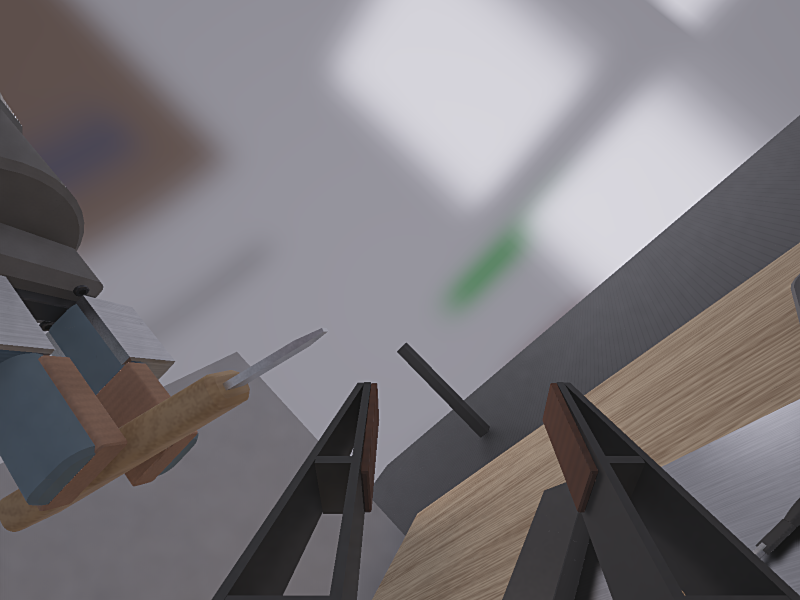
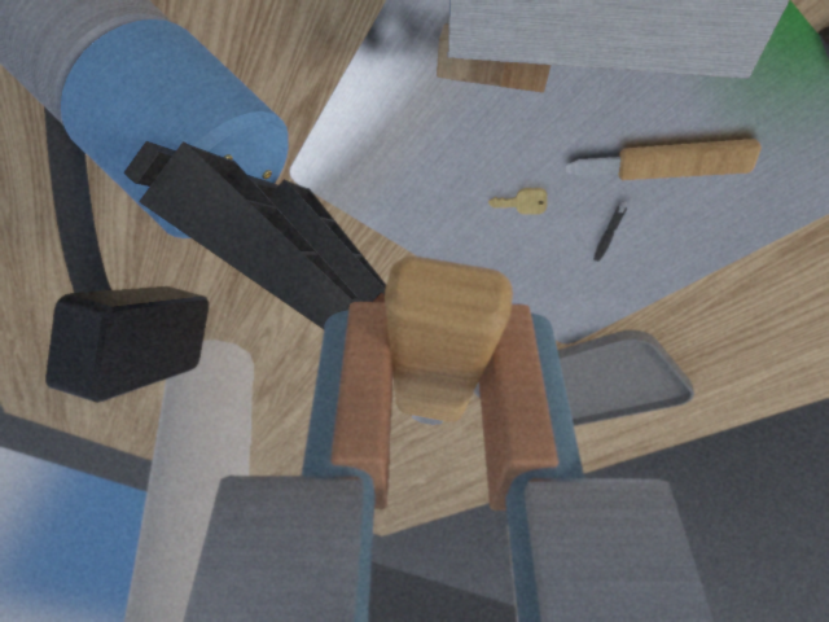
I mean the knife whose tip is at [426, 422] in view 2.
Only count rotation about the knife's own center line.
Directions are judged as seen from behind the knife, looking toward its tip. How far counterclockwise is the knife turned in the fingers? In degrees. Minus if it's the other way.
-10
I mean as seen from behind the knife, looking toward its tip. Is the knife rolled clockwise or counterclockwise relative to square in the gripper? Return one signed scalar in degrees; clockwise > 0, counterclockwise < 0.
10
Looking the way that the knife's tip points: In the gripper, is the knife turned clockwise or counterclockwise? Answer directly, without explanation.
clockwise
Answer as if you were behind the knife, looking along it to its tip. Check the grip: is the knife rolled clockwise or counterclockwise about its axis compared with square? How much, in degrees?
10° clockwise
